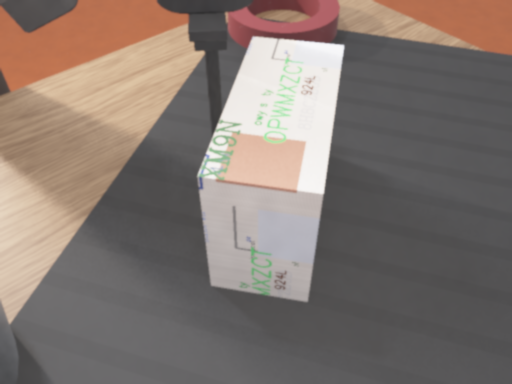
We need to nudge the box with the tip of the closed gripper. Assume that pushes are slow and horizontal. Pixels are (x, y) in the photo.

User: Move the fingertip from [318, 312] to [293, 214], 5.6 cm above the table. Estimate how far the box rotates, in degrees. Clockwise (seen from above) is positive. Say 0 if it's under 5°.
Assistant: 0
